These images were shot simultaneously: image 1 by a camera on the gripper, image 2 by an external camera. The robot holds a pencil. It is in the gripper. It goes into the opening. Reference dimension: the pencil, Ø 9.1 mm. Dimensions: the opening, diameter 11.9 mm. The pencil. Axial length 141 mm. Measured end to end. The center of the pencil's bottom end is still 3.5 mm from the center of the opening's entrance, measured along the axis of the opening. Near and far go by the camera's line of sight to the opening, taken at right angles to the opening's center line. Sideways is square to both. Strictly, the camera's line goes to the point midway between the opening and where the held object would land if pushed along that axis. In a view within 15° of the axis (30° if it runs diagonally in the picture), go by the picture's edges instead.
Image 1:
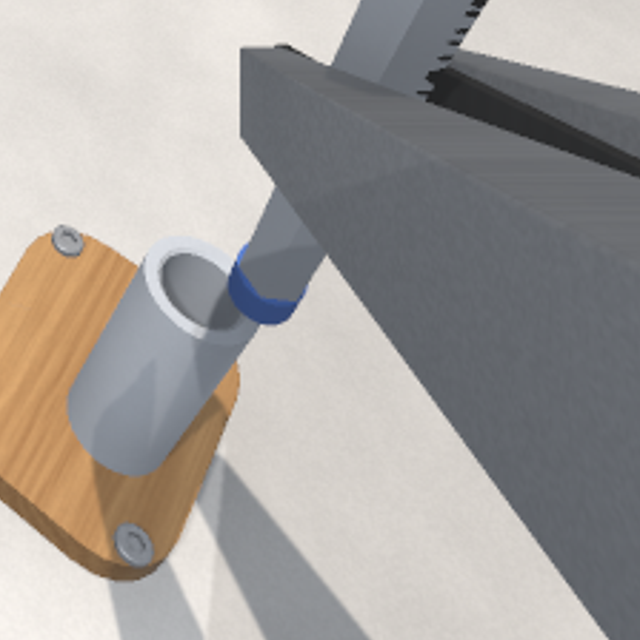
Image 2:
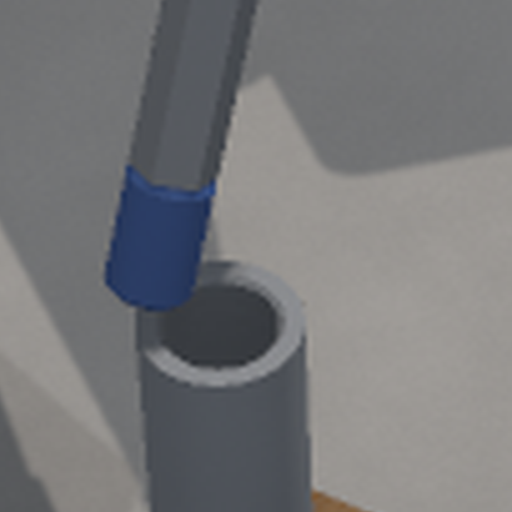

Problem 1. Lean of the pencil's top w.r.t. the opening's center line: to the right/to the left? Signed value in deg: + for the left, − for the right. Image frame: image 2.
-14
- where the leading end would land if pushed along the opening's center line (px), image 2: x=148, y=316
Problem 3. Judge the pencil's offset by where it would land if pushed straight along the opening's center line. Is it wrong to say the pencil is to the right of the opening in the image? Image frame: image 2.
Yes
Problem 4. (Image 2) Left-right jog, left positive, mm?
-7.1 mm
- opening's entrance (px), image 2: x=219, y=321
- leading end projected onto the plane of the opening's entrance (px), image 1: x=252, y=305
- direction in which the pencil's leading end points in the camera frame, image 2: [-0.18, 0.91, 0.37]
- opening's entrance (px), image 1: x=202, y=288
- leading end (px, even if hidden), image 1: x=260, y=294
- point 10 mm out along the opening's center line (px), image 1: x=222, y=256
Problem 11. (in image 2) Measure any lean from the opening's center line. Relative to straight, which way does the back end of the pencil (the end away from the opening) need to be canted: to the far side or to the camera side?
Camera side
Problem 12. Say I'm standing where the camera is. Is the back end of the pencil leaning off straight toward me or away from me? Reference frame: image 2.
Away
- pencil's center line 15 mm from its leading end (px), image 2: x=175, y=160
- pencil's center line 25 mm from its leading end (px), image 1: x=284, y=249
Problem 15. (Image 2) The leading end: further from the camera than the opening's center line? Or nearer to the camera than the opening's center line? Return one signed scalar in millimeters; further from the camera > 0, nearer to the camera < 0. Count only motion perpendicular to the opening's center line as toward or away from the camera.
1.4
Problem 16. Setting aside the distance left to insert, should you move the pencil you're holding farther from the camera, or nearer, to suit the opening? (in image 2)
Nearer
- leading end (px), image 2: x=146, y=292
